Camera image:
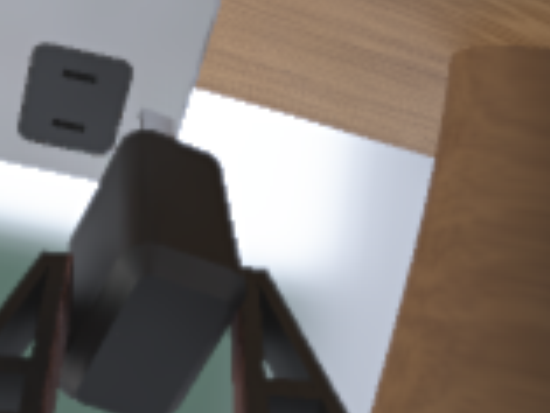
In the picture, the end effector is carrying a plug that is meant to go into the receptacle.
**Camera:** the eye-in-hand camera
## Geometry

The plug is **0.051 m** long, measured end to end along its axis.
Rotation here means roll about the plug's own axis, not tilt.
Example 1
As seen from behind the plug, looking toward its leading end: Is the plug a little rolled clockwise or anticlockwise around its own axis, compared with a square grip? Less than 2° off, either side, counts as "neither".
clockwise

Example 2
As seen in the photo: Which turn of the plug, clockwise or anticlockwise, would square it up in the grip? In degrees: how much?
anticlockwise, 21°

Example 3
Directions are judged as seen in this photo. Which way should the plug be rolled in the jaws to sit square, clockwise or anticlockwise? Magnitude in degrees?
anticlockwise, 21°

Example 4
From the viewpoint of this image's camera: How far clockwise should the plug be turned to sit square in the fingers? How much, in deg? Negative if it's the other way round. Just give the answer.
-21
